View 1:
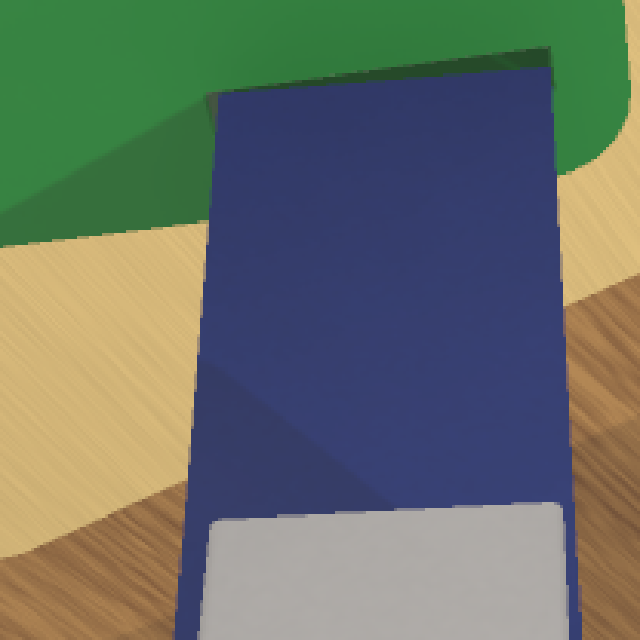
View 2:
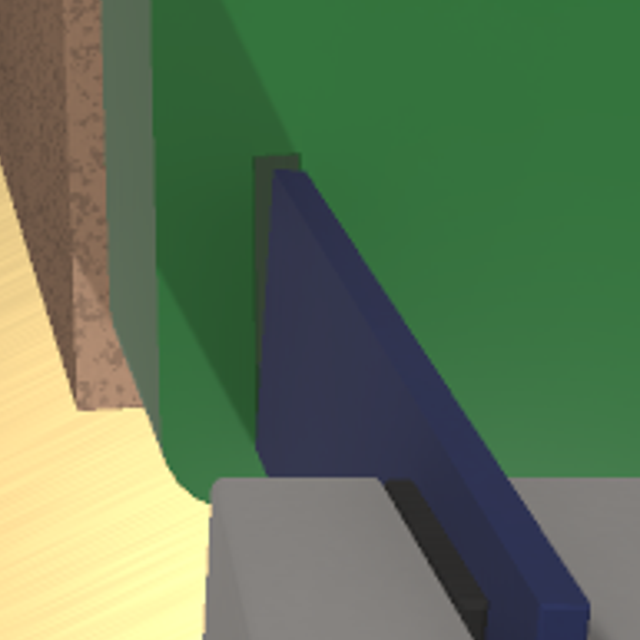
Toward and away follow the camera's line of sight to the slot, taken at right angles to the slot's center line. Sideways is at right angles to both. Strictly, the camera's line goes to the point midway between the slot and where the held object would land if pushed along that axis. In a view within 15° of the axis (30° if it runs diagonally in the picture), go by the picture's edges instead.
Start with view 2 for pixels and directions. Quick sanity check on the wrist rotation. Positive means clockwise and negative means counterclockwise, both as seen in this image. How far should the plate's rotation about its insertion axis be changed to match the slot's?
-4°
